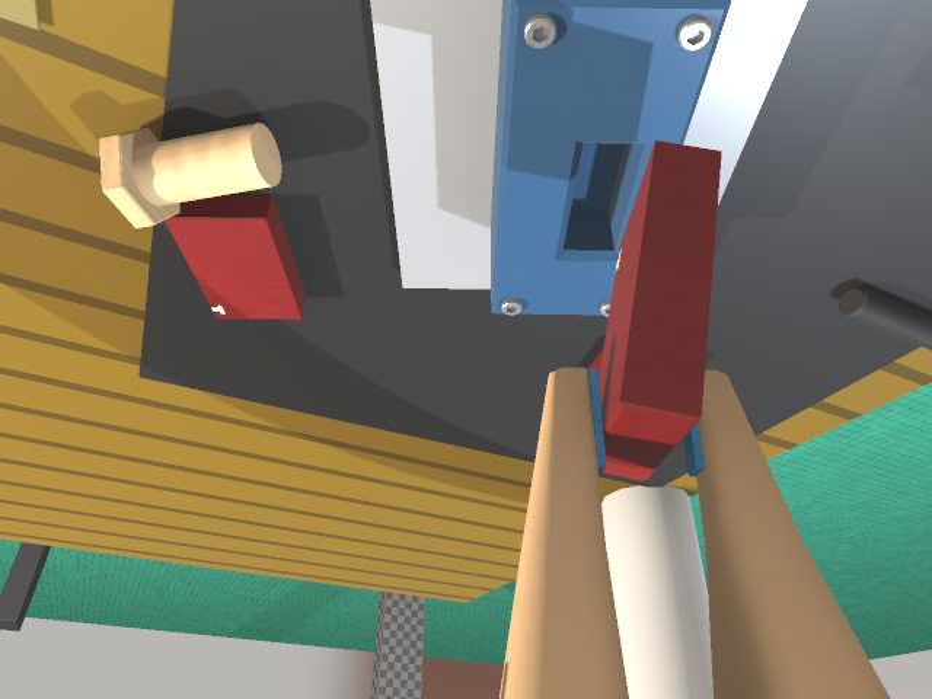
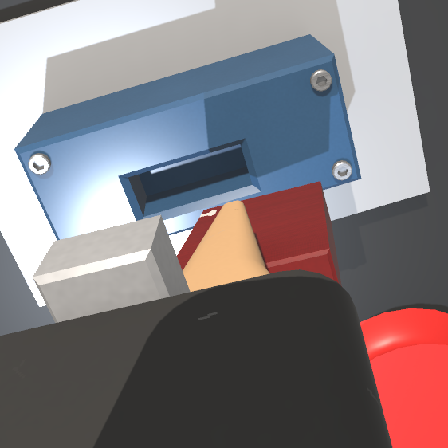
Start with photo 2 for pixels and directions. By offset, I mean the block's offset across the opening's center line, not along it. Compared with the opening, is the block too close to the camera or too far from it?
Too far
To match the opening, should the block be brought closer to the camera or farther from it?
Closer
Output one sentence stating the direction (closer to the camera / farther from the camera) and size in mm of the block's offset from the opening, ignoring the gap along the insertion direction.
The block is 5 mm farther from the camera.
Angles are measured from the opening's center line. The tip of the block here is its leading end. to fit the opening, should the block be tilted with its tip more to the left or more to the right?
left
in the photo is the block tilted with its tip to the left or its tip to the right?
right
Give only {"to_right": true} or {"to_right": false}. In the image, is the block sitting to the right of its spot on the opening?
{"to_right": true}
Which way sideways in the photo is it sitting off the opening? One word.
right
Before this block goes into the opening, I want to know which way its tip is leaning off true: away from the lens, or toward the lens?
Away from the lens
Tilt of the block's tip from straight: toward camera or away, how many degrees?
Away, 11°
